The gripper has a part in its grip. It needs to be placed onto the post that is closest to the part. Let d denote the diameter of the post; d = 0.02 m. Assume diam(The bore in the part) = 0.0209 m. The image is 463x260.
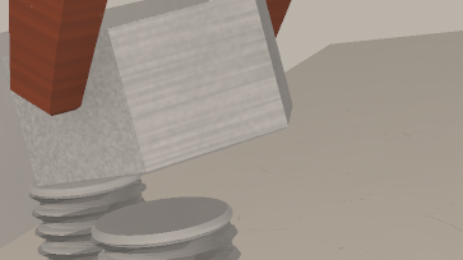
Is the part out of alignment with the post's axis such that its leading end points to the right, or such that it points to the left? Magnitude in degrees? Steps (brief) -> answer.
Leading end at (171, 145)
10 mm back along its center line: (152, 72)
If it were straight, that would be at (161, 70)
The difference has a component of 9.2 px to the left
At about 7.69 px/mm, that's 9.2 / 7.69 = 1.2 mm
Its top leans asin(1.2 / 10) = 7° that way, so its leading end points to the right
Answer: 7 degrees right
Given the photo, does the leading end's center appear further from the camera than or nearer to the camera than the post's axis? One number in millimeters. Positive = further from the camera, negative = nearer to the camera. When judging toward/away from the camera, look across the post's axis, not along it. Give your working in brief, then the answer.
Leading end at (171, 145), post at (161, 214)
Gap along the axis ≈ 9.6 mm
Pushed straight on, it lands at (181, 216)
Its miss has a component of 4.5 px nearer to the camera
Scale that way ≈ 1.89 px/mm
Offset = 4.5 / 1.89 = 2.4 mm
Answer: -2.4
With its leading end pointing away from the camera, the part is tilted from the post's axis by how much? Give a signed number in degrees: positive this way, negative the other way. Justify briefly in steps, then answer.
If it were straight, the part would be seen about 79° from end-on
It's seen about 82° from end-on
Its top leans 82 - 79 = 3° further from the camera, so its leading end points nearer to the camera
Answer: -3
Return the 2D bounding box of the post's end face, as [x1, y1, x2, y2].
[94, 196, 227, 235]
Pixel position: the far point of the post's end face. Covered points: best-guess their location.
(159, 199)
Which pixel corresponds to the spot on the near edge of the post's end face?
(162, 232)
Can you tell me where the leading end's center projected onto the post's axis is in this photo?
(151, 145)
